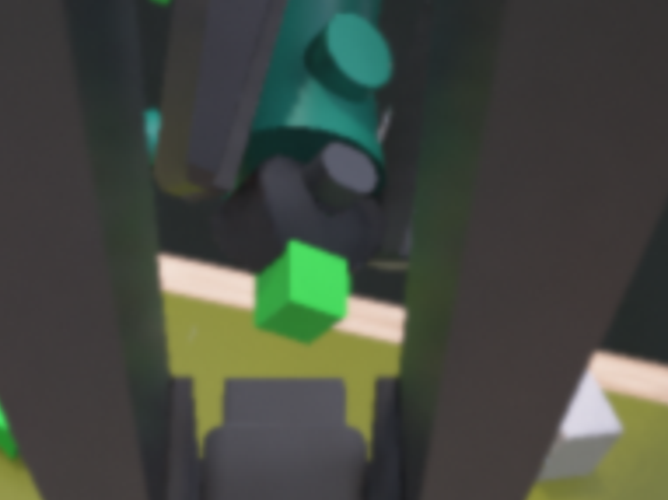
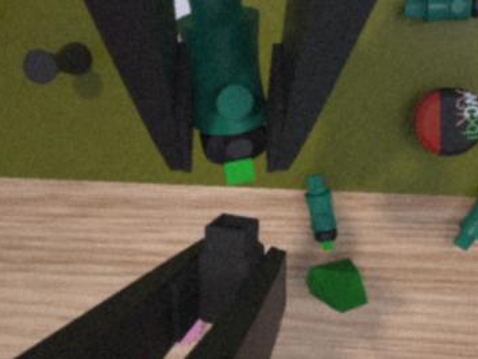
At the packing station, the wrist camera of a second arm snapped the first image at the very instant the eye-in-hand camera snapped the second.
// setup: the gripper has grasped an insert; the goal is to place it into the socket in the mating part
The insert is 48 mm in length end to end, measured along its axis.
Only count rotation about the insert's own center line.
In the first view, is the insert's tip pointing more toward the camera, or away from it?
toward
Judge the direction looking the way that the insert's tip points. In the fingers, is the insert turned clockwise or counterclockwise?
counterclockwise
